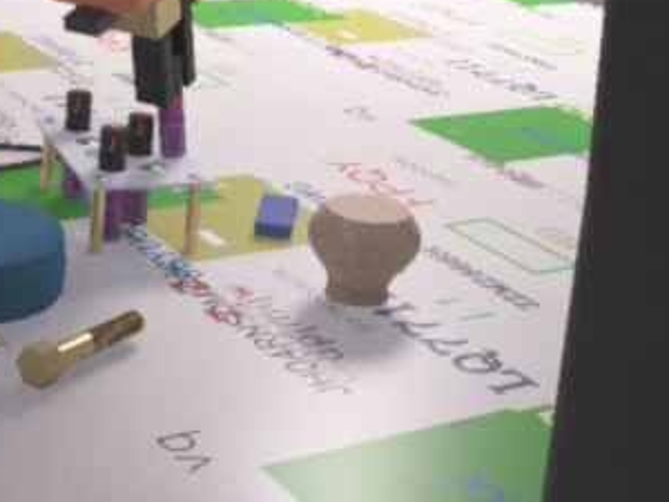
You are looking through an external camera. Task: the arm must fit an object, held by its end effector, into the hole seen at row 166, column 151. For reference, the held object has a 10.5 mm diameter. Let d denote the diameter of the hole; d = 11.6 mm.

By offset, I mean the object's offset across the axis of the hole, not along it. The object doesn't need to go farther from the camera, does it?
No, it doesn't.
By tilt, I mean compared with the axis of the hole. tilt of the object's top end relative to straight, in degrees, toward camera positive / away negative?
+14°
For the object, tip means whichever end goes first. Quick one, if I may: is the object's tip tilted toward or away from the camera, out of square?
Away
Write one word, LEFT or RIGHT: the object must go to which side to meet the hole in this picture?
LEFT
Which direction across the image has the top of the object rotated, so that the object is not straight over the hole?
Left
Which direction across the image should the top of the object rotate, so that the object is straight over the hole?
Right
